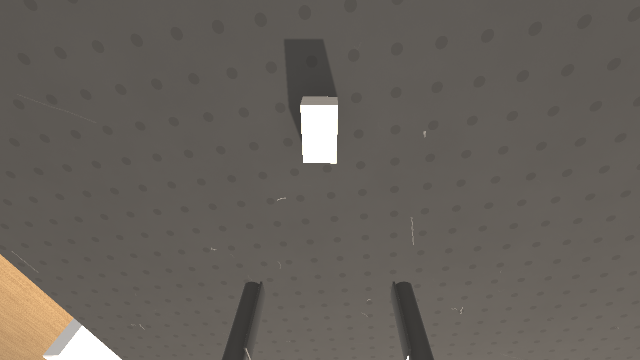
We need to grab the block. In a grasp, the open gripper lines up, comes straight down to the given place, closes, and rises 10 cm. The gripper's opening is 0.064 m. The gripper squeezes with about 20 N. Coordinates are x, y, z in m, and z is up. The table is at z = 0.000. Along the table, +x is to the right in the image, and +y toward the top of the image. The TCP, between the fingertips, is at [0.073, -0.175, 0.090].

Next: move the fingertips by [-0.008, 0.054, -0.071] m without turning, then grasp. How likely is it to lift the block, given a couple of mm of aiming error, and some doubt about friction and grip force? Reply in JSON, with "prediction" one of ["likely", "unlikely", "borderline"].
{"prediction": "unlikely"}
